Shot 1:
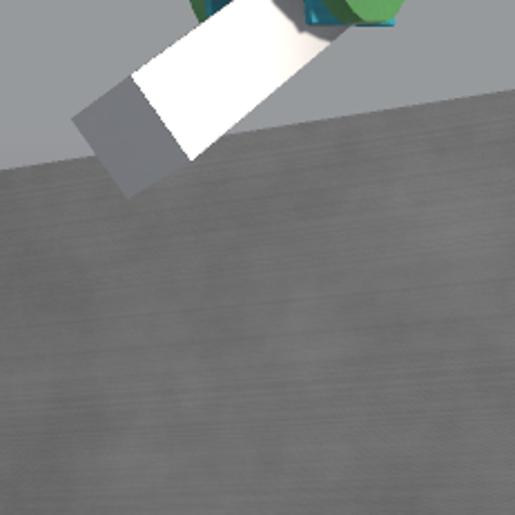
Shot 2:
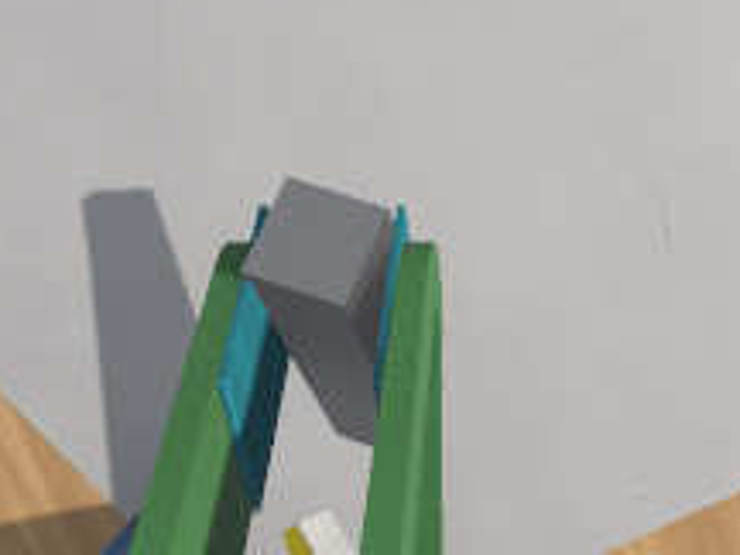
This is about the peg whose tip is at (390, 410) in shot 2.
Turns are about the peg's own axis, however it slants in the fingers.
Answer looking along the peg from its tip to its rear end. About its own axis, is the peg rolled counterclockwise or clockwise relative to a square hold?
Counterclockwise
